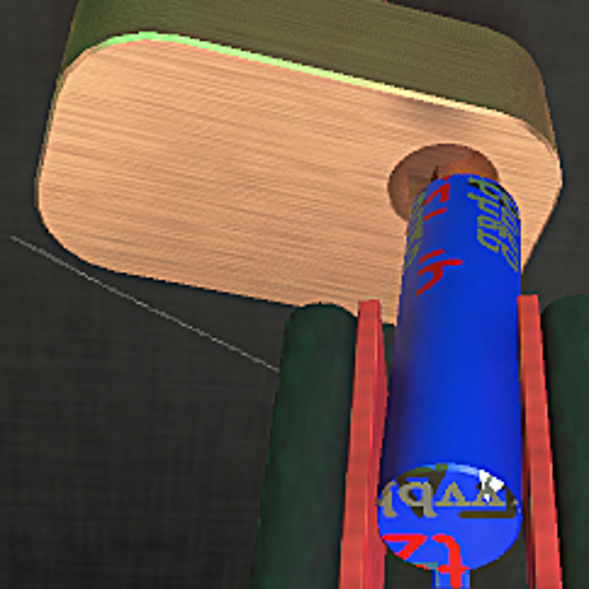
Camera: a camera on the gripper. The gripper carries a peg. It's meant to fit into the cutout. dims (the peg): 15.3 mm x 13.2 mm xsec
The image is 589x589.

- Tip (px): x=464, y=219
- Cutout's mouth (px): x=443, y=188
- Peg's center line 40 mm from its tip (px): x=451, y=454
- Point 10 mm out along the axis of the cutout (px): x=449, y=240
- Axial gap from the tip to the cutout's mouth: 13.4 mm
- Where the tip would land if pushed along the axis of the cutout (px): x=456, y=149
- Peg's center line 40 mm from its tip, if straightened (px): x=497, y=491
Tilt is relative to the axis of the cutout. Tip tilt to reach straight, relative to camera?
8° toward the camera.
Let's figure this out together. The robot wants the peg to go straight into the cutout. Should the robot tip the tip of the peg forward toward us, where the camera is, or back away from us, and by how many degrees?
Forward toward us, 8 degrees.
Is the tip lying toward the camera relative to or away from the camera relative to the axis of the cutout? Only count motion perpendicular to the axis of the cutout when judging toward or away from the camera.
Toward
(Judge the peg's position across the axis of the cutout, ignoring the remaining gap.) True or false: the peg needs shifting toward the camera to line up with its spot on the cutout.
False
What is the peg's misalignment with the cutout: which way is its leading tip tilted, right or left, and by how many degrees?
Right, 6 degrees
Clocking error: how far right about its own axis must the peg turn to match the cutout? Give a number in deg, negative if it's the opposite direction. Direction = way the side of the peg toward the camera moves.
21
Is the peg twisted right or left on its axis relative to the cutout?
Left
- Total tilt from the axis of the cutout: 10 degrees
